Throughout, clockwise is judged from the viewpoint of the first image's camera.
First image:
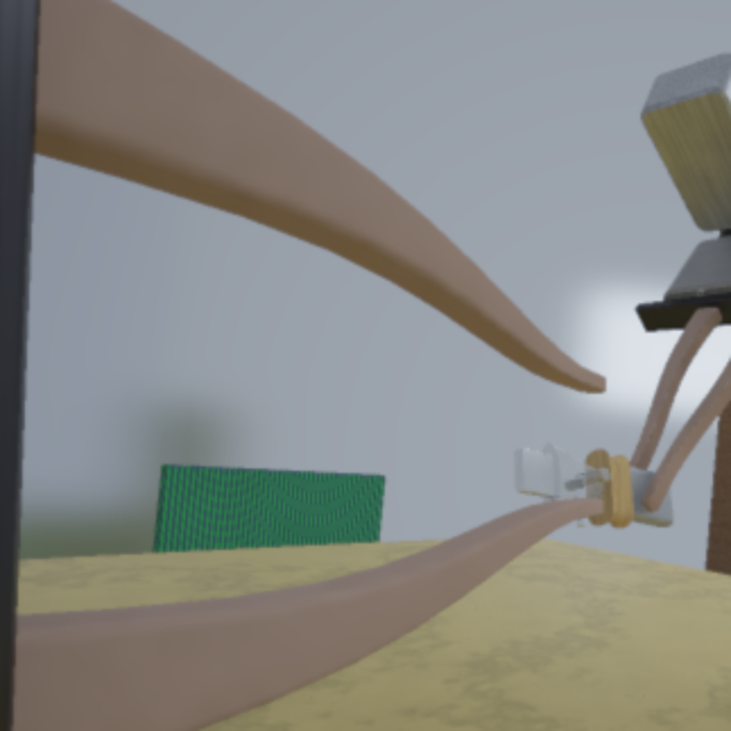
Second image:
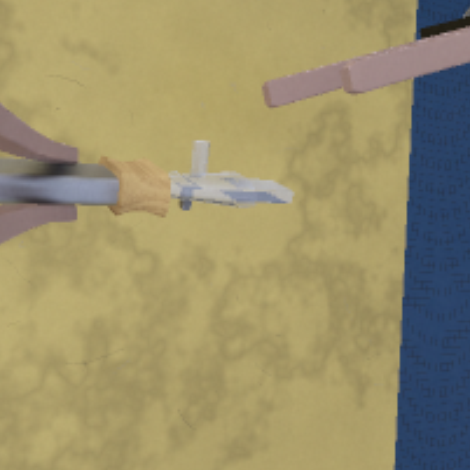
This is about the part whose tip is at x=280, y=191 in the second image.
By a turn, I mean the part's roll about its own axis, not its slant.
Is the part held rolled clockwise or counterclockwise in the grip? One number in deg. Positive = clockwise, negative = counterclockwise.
-15
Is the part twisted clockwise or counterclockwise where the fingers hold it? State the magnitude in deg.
counterclockwise, 15°
